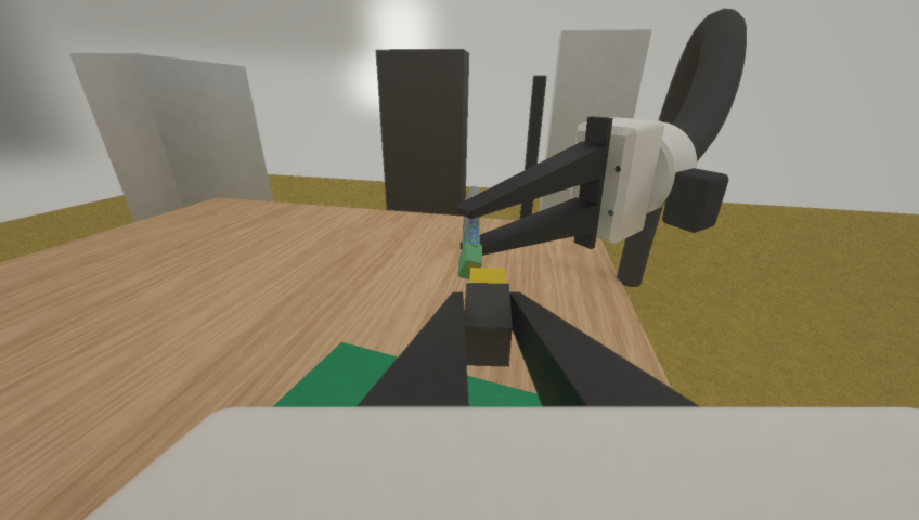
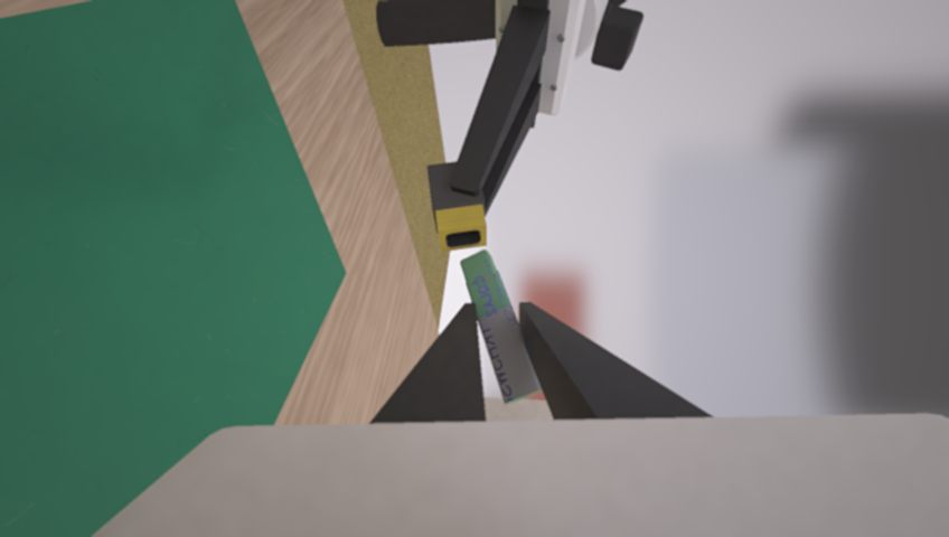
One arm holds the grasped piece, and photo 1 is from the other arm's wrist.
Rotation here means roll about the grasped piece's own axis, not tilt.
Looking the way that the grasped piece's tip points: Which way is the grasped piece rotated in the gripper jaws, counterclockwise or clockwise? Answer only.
Counterclockwise
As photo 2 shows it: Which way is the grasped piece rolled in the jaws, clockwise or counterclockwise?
Counterclockwise
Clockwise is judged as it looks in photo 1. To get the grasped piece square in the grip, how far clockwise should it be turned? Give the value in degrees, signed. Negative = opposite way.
-21.4
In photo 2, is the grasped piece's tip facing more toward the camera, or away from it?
Away
